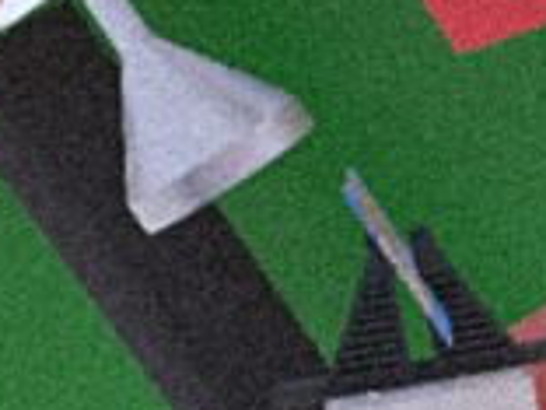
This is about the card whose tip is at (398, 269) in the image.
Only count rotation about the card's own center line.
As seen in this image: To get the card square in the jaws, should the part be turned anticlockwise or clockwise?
clockwise
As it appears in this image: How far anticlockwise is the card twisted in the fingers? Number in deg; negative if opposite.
24
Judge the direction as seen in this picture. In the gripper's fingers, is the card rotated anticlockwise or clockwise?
anticlockwise
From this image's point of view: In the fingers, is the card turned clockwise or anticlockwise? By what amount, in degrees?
24° anticlockwise
